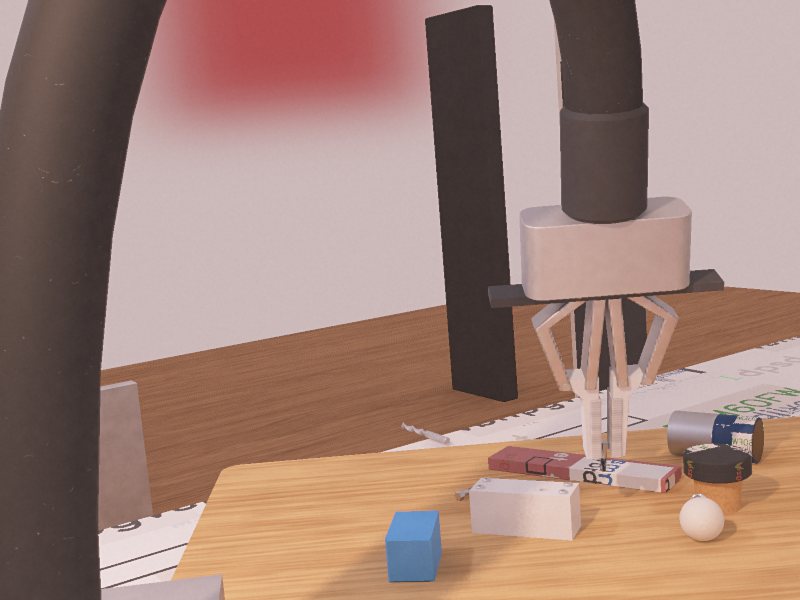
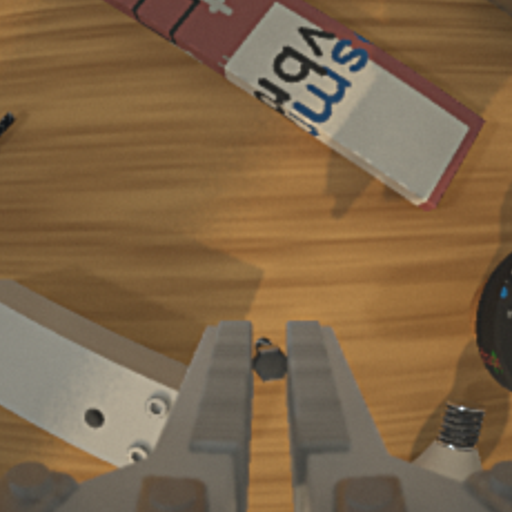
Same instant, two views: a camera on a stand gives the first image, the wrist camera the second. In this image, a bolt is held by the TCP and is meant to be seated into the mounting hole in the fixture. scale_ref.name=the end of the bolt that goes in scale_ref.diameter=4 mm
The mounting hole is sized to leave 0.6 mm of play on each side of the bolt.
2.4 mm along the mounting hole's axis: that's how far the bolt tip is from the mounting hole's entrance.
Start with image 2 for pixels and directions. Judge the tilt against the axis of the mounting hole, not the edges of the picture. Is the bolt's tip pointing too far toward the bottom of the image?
No

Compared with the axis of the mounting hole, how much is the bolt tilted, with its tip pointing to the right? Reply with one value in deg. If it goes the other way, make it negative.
-5

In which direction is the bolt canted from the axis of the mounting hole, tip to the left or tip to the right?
Left

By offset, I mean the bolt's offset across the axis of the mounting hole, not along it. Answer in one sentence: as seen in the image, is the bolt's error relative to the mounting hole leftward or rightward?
Its error is rightward.

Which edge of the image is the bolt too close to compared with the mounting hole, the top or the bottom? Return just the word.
top
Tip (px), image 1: [603, 470]
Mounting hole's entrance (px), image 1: [543, 489]
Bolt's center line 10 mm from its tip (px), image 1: [603, 455]
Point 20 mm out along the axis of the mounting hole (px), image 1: [541, 458]
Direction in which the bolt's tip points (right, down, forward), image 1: [-0.01, 0.98, 0.20]
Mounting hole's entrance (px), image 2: [94, 418]
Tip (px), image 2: [263, 345]
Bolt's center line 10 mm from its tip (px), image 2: [267, 355]
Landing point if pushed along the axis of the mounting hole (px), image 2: [263, 344]
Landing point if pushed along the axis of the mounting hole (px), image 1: [603, 474]
